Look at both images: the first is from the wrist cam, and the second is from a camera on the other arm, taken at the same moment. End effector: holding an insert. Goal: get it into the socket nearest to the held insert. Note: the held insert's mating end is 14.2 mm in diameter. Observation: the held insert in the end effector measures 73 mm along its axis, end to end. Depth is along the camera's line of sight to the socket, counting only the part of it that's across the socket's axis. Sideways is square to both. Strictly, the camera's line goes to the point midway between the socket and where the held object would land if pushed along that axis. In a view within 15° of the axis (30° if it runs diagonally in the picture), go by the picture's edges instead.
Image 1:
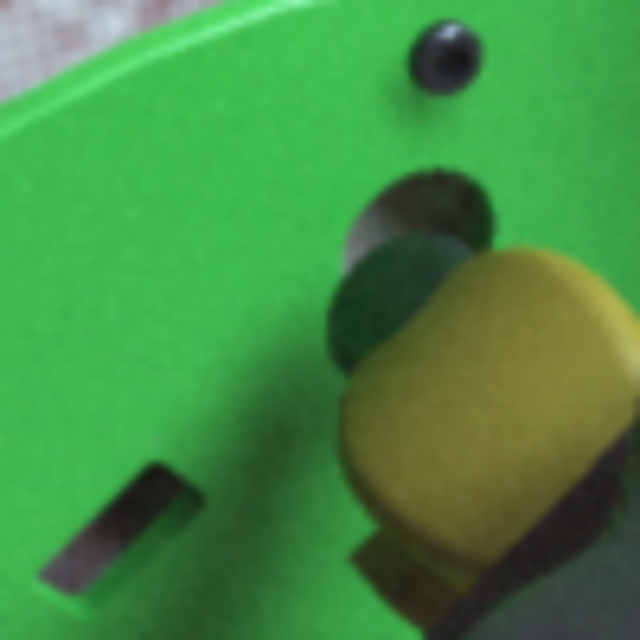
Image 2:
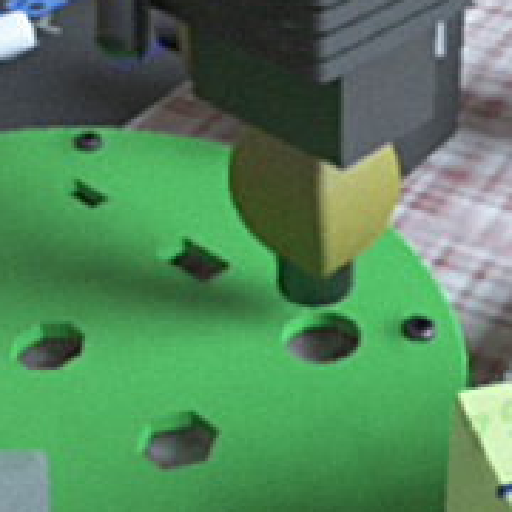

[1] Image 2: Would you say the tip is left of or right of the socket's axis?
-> left

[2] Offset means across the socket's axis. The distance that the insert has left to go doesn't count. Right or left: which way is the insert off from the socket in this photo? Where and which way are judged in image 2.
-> It's off to the left.

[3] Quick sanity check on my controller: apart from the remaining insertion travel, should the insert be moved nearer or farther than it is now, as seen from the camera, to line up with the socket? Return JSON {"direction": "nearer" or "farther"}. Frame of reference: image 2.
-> {"direction": "nearer"}
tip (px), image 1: [401, 306]
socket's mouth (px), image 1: [420, 244]
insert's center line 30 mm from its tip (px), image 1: [593, 502]
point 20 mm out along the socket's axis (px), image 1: [538, 359]
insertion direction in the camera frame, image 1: [-0.59, -0.45, 0.67]
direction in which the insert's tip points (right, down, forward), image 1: [-0.59, -0.45, 0.67]
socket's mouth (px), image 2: [321, 336]
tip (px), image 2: [315, 284]
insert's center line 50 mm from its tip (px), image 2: [310, 35]
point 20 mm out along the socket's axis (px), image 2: [320, 249]
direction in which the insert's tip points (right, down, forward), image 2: [-0.02, 0.80, 0.60]
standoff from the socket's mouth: 7.7 mm
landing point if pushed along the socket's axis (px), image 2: [315, 317]
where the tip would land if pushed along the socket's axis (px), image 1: [359, 262]

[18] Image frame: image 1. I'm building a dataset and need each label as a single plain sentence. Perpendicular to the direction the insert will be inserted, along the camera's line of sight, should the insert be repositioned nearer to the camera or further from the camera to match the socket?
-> It should be repositioned further from the camera.

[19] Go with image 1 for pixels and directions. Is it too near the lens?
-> Yes
